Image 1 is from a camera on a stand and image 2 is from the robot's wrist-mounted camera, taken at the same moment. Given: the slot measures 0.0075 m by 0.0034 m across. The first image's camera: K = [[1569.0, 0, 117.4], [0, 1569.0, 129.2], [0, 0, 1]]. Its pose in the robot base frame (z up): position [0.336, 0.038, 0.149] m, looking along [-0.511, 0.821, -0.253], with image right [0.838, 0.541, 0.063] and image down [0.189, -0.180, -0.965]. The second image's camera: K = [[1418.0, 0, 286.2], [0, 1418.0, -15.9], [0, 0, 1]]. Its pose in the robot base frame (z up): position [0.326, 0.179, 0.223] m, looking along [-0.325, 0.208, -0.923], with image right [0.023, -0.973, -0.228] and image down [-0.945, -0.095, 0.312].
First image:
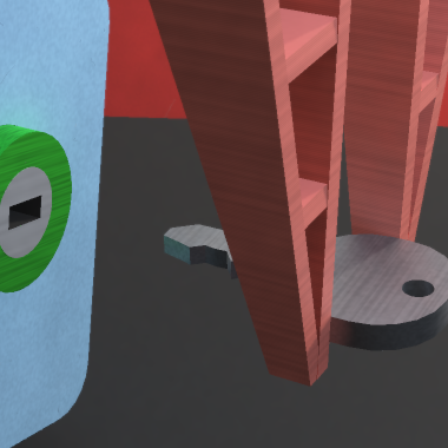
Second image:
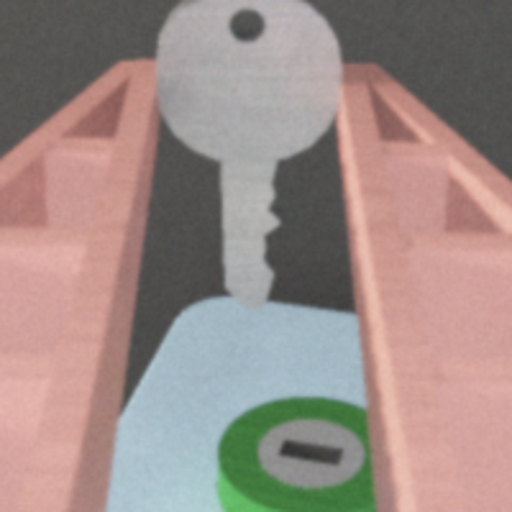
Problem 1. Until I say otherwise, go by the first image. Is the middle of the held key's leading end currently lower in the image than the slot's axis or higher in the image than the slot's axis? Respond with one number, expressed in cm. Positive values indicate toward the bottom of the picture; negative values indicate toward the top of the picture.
-0.13

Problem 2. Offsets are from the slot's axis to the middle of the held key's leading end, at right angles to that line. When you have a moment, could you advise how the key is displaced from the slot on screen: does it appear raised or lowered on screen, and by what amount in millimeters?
Raised, 1.3 mm

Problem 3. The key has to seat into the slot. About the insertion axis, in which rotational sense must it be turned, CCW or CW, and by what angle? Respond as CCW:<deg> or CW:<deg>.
CW:14.3

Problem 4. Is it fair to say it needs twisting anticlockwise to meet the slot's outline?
No

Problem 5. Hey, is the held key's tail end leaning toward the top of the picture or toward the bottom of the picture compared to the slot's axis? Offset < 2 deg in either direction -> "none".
none

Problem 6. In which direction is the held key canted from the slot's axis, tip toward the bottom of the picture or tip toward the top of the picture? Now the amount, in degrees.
Down, 1.0 deg

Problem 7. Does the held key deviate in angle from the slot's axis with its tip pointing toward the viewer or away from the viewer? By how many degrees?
Toward, 2.1 deg

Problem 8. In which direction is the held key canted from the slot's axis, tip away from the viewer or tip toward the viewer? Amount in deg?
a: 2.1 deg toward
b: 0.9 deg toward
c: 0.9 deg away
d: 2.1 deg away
a

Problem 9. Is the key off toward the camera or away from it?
away

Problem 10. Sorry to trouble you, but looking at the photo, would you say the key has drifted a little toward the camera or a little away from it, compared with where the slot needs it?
away
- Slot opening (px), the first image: [24, 212]
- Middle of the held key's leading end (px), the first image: [167, 240]
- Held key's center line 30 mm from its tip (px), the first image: [374, 290]
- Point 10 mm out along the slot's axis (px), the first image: [84, 228]
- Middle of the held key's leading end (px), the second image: [255, 302]
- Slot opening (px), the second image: [311, 452]
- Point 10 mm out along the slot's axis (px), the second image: [313, 381]
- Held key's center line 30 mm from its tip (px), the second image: [248, 68]
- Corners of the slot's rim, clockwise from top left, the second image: [284, 438], [344, 448], [338, 466], [277, 456]
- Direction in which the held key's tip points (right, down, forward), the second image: [0.02, 0.95, 0.32]
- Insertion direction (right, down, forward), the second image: [-0.02, 0.95, 0.32]
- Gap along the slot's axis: 1.86 cm
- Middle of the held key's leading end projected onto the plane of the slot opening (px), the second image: [252, 434]
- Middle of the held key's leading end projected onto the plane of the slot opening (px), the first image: [56, 210]

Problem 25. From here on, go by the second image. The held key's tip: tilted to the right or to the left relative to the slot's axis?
Right
